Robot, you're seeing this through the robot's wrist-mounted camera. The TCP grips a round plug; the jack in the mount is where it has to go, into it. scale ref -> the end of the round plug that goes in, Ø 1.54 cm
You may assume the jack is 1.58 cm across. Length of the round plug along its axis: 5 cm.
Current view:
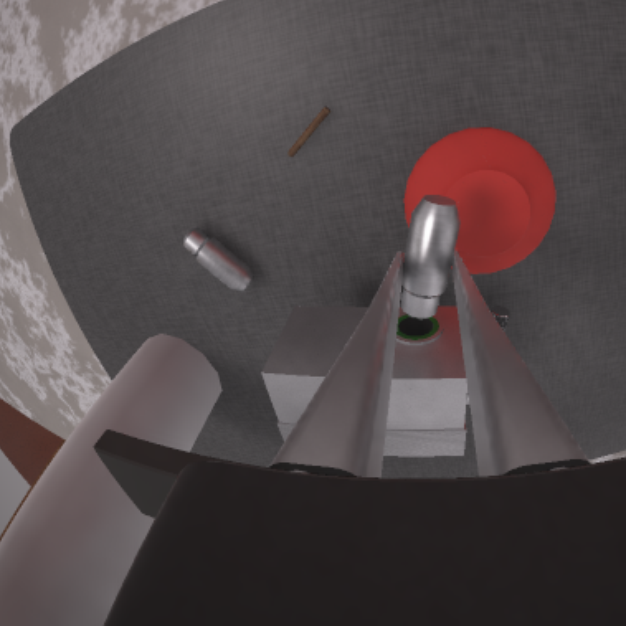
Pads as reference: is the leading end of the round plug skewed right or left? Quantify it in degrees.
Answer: left, 11 deg
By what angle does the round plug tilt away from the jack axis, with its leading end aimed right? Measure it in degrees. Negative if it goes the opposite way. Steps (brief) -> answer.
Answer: Leading end at (417, 311)
30 mm back along its center line: (430, 248)
If it were straight, that would be at (416, 246)
The difference has a component of 14.3 px right
At about 2.59 px/mm, that's 14.3 / 2.59 = 5.5 mm
Its back end leans asin(5.5 / 30) = 11° that way, so its leading end points left
So: -11
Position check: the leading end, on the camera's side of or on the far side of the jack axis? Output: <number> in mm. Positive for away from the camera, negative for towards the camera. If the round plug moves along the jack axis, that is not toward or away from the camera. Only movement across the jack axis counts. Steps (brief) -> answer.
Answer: Leading end at (417, 311), jack at (416, 325)
Gap along the axis ≈ 10.8 mm
Pushed straight in, it lands at (418, 332)
Its miss has a component of 6.4 px towards the camera
Scale that way ≈ 1.33 px/mm
Offset = 6.4 / 1.33 = 4.8 mm
So: -4.8
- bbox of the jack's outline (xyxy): [398, 316, 433, 336]
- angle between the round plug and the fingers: 86 deg
